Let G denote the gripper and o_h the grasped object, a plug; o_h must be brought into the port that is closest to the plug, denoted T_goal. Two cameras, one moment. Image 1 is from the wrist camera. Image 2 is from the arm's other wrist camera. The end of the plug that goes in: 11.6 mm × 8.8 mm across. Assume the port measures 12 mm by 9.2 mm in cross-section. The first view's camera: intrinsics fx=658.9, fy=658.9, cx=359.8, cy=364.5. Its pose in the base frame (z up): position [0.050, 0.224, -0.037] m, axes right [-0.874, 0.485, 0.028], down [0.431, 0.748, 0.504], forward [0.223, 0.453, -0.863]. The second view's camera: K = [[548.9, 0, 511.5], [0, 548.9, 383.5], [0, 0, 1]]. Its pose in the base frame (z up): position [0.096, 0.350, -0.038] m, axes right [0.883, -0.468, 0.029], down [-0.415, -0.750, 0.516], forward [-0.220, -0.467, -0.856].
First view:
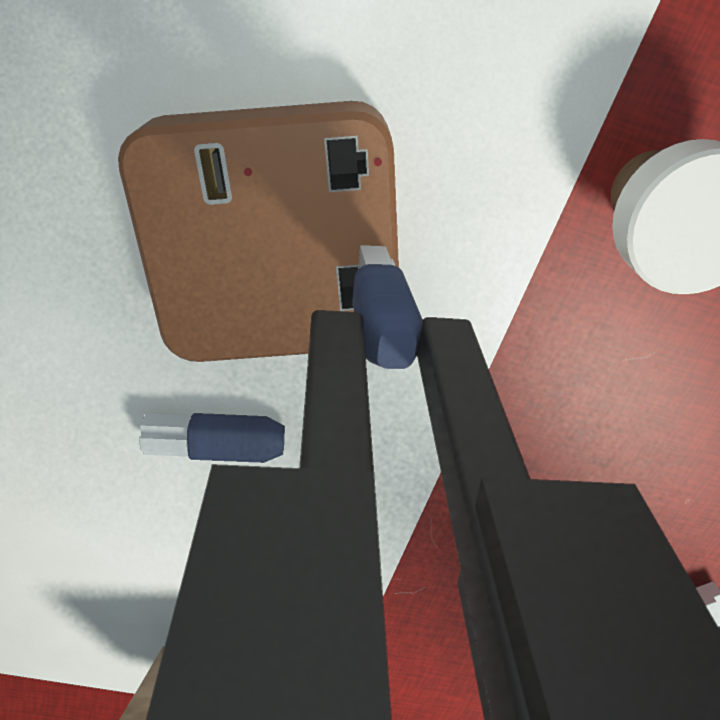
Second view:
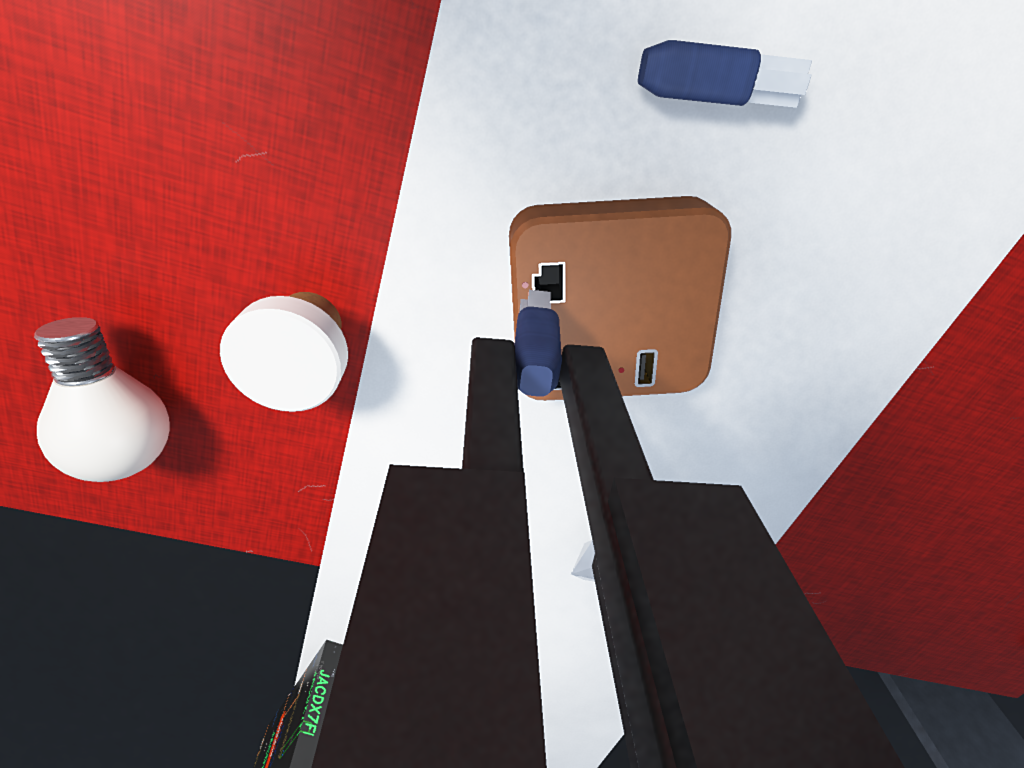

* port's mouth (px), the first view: [353, 288]
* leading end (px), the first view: [370, 266]
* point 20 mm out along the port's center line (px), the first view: [354, 321]
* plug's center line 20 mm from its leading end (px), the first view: [380, 298]
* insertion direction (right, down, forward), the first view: [-0.03, -0.50, 0.86]
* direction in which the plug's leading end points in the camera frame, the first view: [-0.10, -0.50, 0.86]
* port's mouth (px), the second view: [552, 283]
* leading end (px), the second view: [537, 307]
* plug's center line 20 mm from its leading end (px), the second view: [536, 335]
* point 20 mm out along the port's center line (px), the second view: [559, 308]
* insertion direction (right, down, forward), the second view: [-0.03, -0.52, 0.86]
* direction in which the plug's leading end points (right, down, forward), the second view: [0.05, -0.52, 0.86]
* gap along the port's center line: 3 mm
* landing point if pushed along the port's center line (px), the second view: [536, 304]
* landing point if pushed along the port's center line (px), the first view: [370, 262]
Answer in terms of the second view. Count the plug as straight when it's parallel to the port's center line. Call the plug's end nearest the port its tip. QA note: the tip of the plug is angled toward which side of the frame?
Right
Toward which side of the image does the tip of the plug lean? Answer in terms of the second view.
Right
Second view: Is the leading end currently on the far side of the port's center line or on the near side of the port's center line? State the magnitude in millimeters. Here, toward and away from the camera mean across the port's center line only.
6 mm to the far side
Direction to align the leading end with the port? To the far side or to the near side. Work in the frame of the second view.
near side
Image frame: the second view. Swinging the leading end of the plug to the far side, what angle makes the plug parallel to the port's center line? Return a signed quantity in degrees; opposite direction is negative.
-1
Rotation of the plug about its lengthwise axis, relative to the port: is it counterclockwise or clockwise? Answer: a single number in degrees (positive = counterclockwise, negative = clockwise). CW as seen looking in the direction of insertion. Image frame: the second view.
-9
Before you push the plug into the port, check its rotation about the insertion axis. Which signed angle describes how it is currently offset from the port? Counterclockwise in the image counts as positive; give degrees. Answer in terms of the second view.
-9°
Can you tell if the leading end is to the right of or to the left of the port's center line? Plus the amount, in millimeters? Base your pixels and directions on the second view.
6 mm left
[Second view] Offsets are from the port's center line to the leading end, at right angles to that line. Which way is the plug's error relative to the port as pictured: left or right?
Left
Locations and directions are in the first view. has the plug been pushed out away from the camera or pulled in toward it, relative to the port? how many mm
pulled in toward the camera, 7 mm
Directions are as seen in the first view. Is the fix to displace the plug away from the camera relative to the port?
Yes
